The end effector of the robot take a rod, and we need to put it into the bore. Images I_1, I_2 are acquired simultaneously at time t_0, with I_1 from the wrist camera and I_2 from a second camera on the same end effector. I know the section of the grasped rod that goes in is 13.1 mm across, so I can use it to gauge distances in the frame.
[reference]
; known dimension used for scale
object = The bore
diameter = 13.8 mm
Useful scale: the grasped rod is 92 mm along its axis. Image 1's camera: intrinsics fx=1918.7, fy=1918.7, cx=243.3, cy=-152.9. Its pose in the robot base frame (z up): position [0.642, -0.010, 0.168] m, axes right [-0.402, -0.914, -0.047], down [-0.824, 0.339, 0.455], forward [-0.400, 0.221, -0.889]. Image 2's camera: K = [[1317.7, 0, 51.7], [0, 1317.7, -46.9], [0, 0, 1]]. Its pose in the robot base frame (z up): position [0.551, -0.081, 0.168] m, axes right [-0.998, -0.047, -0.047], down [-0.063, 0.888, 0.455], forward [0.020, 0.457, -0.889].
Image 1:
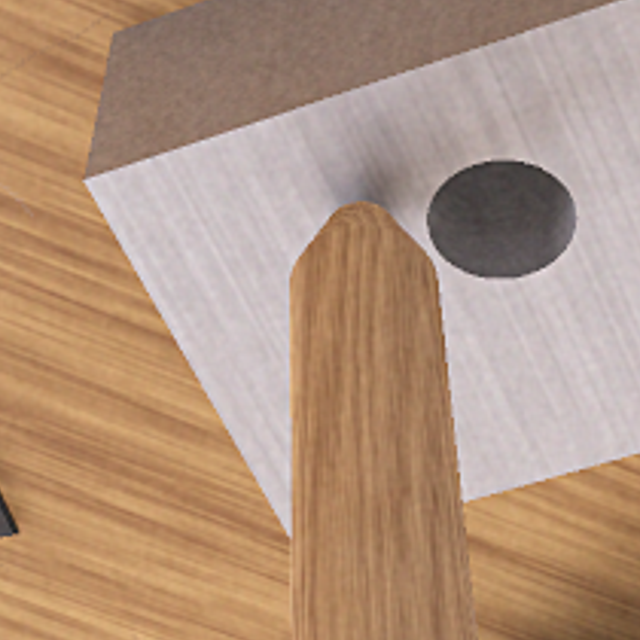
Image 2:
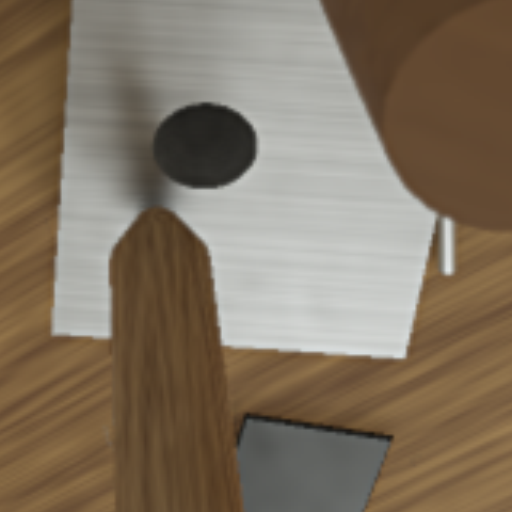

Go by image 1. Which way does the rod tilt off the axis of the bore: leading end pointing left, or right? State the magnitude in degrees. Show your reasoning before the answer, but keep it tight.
Leading end at (360, 228)
30 mm back along its center line: (375, 475)
If it were straight, that would be at (363, 472)
The difference has a component of 11.4 px right
At about 12.9 px/mm, that's 11.4 / 12.9 = 0.9 mm
Its back end leans asin(0.9 / 30) = 2° that way, so its leading end points left
Answer: left, 2°
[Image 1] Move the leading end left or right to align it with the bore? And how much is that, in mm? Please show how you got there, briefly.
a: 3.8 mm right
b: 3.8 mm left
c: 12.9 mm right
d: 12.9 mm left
Leading end at (360, 228), bore at (501, 220)
Gap along the axis ≈ 1.9 mm
Pushed straight in, it lands at (360, 215)
Its miss has a component of 140.7 px left
Scale that way ≈ 10.88 px/mm
Offset = 140.7 / 10.88 = 12.9 mm
Answer: c
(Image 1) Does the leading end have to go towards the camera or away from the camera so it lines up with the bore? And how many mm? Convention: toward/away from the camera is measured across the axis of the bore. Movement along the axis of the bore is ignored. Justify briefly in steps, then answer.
Image 1: leading end at (360, 228), bore at (501, 220)
Image 2: leading end at (157, 225), bore at (205, 146)
Let g be the gap along the axis, d the offset away from image 1's camera, and s the offset to the right in image 1
s ≈ -12.9 mm
In image 1 it looks -0.5 mm out along the axis: 0.62 g + 0.78 d + 0.05 s = -0.5
In image 2 it looks -7.4 mm across the axis (right is positive): 0.88 d + 0.48 s = -7.4
Solving: g = 2.0 mm, d = -1.4 mm
Answer: away, 1.4 mm
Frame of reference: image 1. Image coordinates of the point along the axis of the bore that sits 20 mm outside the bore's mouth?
(519, 372)
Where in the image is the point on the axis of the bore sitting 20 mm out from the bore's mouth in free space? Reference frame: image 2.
(214, 246)
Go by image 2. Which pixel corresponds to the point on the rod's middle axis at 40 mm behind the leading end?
(175, 458)
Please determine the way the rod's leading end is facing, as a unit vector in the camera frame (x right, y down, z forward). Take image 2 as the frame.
[0.02, -0.43, 0.90]
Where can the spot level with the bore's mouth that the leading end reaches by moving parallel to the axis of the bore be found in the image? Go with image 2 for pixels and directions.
(156, 216)
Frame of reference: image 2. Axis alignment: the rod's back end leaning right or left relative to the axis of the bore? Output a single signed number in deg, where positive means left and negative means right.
-1
